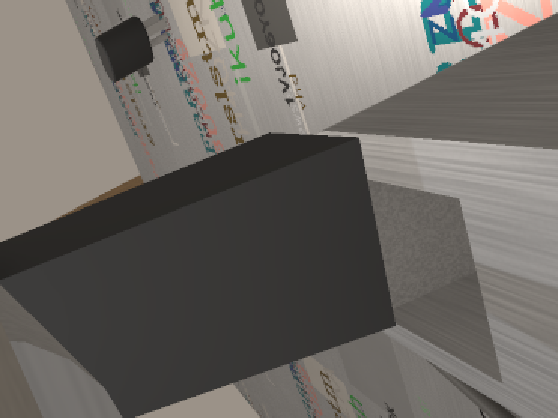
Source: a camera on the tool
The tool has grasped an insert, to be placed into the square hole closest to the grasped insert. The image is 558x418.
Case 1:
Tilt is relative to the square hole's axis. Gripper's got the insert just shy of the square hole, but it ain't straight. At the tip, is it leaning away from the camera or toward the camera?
Away
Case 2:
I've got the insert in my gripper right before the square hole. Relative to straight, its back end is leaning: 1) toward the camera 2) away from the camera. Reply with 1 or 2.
1
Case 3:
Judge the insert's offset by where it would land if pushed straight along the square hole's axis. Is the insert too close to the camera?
No.
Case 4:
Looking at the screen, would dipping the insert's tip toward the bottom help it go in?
No
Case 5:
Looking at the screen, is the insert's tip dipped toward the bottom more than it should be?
Yes
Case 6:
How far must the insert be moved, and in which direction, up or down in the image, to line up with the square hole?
18 mm down
